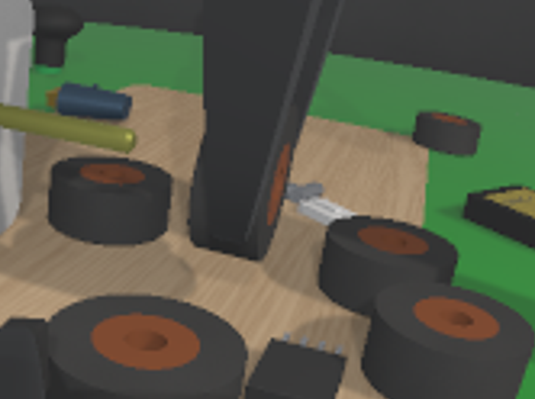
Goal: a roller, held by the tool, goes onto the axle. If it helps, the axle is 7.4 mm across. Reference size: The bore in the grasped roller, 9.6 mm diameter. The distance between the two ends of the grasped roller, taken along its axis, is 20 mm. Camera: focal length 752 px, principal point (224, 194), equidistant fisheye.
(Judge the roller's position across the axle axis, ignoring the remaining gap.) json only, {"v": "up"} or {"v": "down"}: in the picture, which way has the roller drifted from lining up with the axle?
{"v": "down"}
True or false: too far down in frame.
True
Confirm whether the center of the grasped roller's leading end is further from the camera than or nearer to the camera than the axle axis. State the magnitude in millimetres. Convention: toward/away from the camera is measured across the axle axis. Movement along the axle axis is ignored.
Can't tell exactly from this view: probably between 2.0 mm further and 13.0 mm further. I'd look again from closer, or from another side.
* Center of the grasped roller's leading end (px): (212, 169)
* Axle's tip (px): (133, 142)
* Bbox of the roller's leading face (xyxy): [186, 91, 234, 246]
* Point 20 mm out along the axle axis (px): (199, 155)
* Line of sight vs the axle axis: 70 degrees
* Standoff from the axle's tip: 23.4 mm
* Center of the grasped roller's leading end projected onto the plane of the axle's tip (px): (137, 153)
